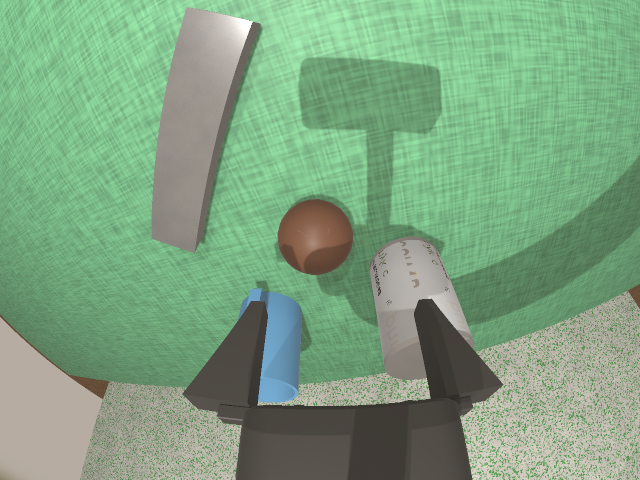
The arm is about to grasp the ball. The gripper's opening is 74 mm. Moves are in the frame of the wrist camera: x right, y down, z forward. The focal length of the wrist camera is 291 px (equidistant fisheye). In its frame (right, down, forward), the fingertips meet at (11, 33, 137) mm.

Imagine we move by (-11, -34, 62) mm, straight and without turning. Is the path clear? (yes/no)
yes

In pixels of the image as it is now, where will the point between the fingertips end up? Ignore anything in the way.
(320, 239)

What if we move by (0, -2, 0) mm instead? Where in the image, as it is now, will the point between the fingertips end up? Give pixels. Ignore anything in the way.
(343, 304)

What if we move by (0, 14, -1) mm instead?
(342, 337)

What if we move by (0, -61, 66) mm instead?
(335, 200)

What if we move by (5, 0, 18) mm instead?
(349, 301)
